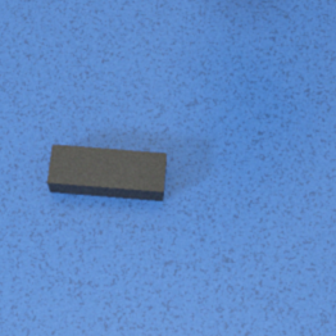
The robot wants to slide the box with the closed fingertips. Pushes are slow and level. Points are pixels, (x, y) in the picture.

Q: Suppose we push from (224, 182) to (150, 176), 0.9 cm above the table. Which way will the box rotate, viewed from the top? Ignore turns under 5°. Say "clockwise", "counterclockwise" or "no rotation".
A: no rotation

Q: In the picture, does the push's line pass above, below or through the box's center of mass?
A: Through it

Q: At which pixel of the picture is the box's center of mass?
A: (108, 172)

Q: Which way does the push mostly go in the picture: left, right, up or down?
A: left
